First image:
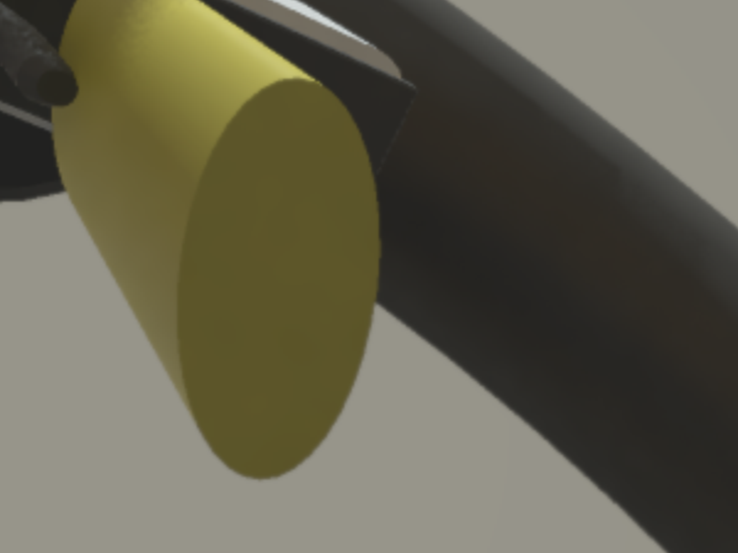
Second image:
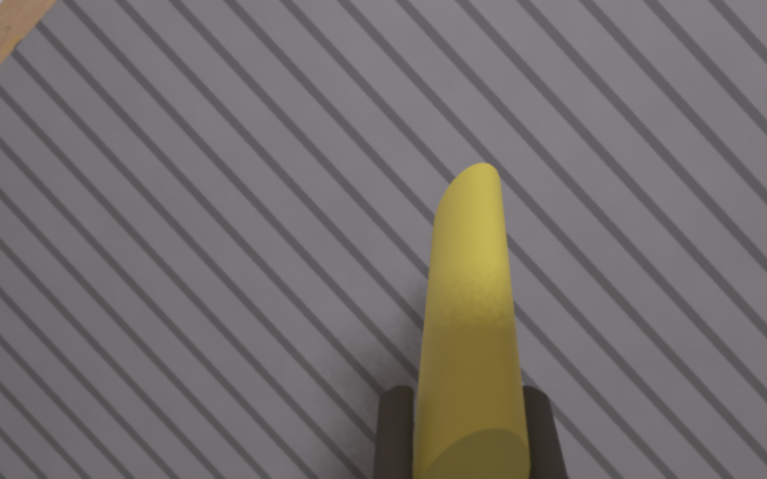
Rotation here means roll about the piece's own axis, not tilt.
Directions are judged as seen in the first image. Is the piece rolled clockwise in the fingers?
no
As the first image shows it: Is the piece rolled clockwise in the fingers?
no
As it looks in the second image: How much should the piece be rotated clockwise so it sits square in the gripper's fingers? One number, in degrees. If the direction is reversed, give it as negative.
-21
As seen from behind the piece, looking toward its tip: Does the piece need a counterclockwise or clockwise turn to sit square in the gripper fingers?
counterclockwise
